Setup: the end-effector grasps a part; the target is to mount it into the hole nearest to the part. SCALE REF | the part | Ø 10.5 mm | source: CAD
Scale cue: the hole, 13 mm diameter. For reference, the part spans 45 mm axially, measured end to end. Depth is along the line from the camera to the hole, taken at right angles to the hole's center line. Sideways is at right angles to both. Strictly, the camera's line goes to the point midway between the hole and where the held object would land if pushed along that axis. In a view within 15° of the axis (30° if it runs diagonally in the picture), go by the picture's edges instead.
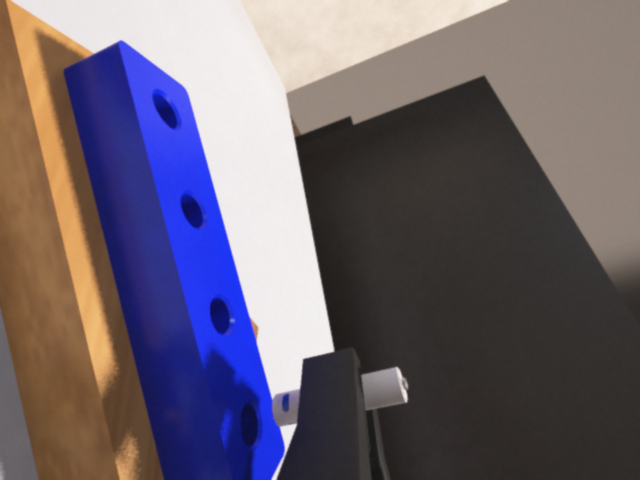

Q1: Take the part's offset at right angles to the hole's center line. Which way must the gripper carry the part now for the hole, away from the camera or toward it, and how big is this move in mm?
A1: Toward the camera, 2 mm.
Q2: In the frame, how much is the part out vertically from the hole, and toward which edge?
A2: 3 mm, toward the top edge
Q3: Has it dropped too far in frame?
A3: No
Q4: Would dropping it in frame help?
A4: Yes
